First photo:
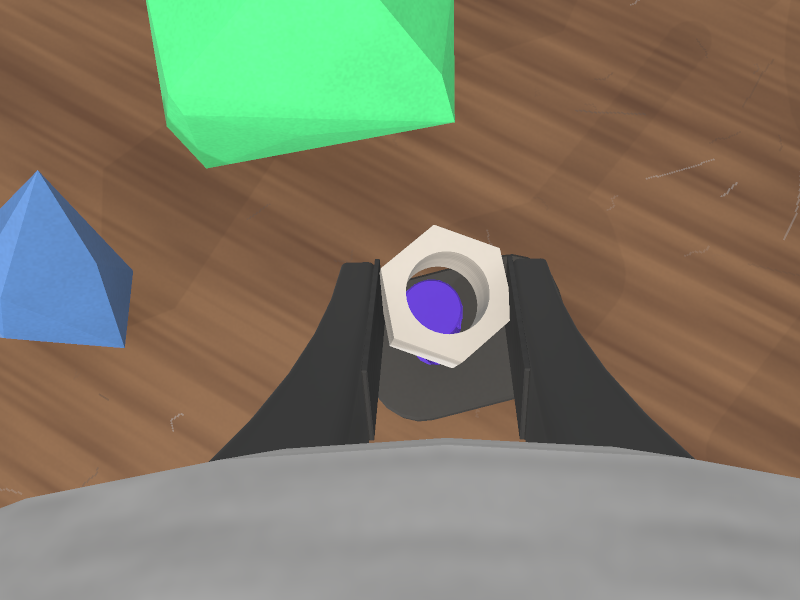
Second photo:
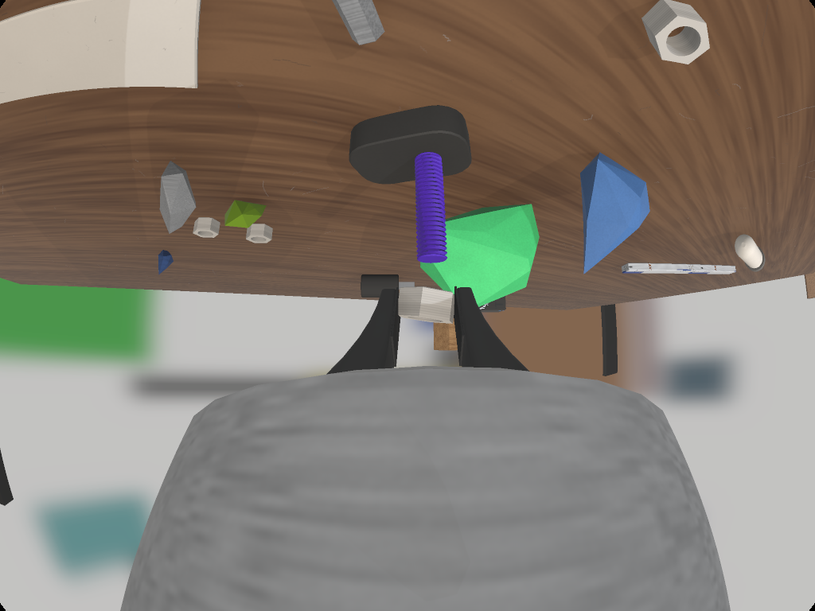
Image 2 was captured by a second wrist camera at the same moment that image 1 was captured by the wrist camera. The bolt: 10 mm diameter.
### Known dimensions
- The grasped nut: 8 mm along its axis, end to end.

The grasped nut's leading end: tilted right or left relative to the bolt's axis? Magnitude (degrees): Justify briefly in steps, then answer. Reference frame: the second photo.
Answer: Leading end at (428, 292)
10 mm back along its center line: (424, 324)
If it were straight, that would be at (429, 324)
The difference has a component of 4.8 px left
At about 3.27 px/mm, that's 4.8 / 3.27 = 1.5 mm
Its tail end leans asin(1.5 / 10) = 9° that way, so its leading end points right
So: 9° right

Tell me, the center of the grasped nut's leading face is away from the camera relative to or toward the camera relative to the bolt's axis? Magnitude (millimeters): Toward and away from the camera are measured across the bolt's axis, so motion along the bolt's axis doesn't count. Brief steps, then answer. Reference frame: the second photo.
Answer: Leading end at (428, 292), bolt at (432, 259)
Gap along the axis ≈ 10.7 mm
Pushed straight on, it lands at (428, 258)
Its miss has a component of 1.1 px toward the camera
Scale that way ≈ 0.81 px/mm
Offset = 1.1 / 0.81 = 1.4 mm
So: 1.4 mm toward
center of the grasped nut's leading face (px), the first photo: (439, 304)
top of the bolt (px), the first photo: (431, 308)
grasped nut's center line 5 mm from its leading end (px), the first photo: (444, 297)
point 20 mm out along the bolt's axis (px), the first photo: (428, 280)
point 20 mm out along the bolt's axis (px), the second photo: (433, 322)
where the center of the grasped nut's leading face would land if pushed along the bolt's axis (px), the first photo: (439, 317)
